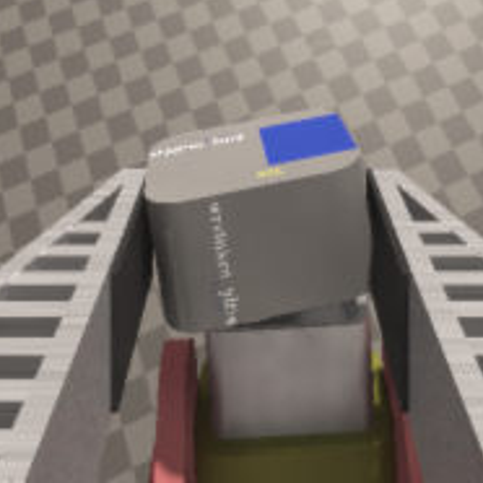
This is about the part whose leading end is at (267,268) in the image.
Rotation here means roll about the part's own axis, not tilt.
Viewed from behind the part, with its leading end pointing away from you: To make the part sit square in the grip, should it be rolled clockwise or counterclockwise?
clockwise
